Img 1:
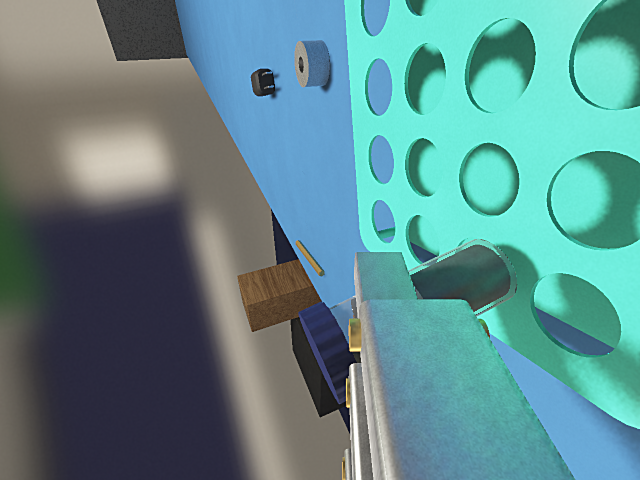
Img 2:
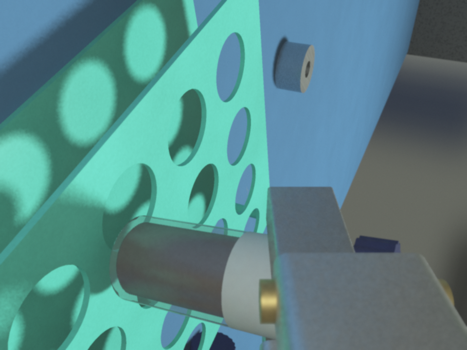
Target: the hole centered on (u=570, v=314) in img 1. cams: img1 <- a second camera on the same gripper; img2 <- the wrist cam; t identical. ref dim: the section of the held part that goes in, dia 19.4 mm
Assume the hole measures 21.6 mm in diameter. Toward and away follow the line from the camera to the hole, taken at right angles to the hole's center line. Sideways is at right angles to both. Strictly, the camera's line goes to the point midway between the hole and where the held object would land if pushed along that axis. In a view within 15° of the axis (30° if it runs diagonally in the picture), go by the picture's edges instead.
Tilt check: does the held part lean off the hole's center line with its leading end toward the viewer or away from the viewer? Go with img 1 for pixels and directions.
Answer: Toward

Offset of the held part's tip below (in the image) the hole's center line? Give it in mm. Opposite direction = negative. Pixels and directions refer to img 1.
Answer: -18.4

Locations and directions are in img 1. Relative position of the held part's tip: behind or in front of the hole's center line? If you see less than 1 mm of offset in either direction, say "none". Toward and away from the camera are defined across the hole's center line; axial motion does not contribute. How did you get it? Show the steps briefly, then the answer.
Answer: Img 1: leading end at [491, 268], hole at [570, 314]
Img 2: leading end at [135, 256], hole at [53, 317]
Let g be the gap along the axis, d the offset away from img 1's camera, and s the offset downward in img 1
s ≈ -18.4 mm
In img 1 it looks 8.9 mm out along the axis: 0.66 g + 0.75 d + 0.1 s = 8.9
In img 2 it looks 9.5 mm out along the axis: 0.83 g - 0.3 d - 0.47 s = 9.5
Solving: g = 4.7 mm, d = 10.2 mm
=> Behind
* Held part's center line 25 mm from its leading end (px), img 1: [420, 304]
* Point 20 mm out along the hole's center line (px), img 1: [512, 341]
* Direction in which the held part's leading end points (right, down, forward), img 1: [0.90, -0.38, 0.23]
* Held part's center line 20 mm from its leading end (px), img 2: [211, 272]
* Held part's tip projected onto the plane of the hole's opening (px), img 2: [118, 250]
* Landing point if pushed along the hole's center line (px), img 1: [503, 263]

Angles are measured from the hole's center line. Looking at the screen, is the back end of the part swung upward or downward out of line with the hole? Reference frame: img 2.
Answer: upward

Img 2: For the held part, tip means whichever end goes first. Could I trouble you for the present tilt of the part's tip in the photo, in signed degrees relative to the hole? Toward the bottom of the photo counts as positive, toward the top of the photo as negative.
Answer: +5°
